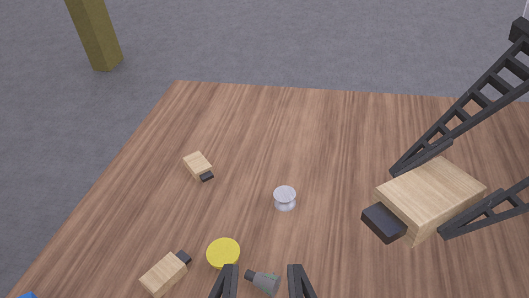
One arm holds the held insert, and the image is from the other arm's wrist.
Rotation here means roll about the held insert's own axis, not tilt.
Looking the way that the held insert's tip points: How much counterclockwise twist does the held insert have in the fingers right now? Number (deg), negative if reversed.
-12.2
